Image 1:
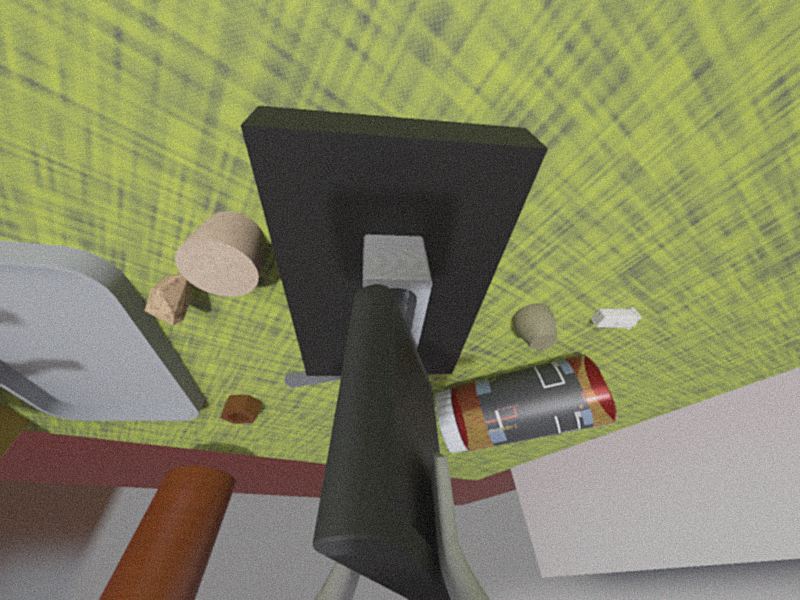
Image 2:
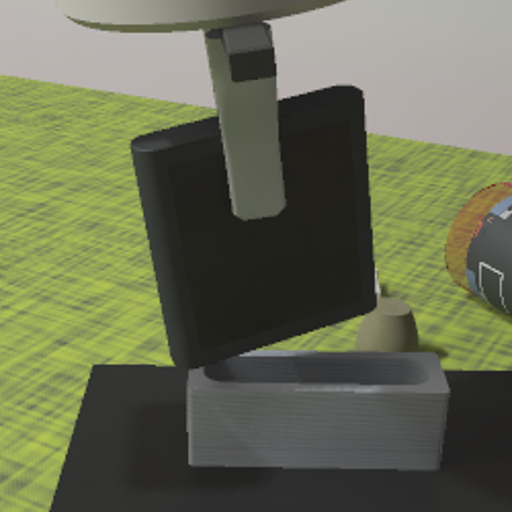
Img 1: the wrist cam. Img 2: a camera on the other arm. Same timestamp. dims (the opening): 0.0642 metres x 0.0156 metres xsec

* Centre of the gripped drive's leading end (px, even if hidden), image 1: (398, 349)
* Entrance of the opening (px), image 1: (390, 342)
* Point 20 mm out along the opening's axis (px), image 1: (393, 386)
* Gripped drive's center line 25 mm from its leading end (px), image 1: (399, 411)
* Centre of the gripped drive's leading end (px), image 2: (275, 331)
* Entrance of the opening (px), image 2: (316, 370)
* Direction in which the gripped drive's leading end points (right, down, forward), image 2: [0.13, 0.85, 0.52]
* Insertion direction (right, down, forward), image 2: [-0.01, 0.88, 0.47]
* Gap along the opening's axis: 11.3 mm
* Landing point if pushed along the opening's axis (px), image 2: (274, 366)
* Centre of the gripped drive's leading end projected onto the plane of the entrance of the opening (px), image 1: (397, 325)
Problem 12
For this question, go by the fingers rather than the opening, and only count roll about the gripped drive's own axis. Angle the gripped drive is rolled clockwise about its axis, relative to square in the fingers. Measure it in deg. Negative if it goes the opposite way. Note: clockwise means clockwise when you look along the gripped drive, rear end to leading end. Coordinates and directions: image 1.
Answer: -17.2
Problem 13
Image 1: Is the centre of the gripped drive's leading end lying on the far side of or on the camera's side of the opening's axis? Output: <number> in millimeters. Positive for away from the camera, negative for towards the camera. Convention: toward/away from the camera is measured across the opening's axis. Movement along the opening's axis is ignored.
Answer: -11.5
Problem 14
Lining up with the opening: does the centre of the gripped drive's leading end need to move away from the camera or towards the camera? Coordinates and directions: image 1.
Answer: Away
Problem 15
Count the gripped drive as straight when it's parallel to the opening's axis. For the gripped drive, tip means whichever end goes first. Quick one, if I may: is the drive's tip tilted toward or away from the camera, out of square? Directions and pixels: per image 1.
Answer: Away
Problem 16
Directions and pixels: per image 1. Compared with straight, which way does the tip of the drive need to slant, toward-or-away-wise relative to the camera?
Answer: Toward the camera
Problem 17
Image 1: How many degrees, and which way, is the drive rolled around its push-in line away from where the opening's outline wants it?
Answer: 22.4° counterclockwise.
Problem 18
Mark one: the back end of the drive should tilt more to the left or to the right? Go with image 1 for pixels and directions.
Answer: right
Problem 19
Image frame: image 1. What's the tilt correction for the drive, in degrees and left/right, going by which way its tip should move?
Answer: 2.8° left
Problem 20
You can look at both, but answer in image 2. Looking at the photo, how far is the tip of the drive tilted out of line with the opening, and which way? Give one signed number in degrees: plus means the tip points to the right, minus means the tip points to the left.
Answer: 7.7°
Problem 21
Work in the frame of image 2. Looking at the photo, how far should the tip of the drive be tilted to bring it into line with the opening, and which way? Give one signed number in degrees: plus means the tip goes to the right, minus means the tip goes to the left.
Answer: -7.7°
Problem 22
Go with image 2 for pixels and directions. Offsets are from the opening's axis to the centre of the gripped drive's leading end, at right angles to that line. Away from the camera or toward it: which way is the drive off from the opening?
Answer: away
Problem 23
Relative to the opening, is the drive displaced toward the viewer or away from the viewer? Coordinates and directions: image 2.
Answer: Away from the viewer
